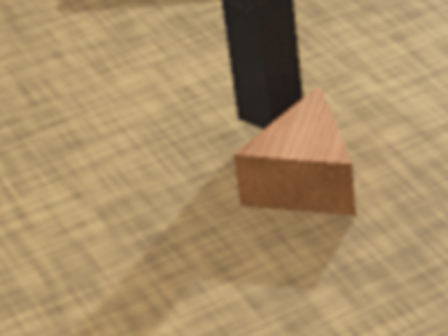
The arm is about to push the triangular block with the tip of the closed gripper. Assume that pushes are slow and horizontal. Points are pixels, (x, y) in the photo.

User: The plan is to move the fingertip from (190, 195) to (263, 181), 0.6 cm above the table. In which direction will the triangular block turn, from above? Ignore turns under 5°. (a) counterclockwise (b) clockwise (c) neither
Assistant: a
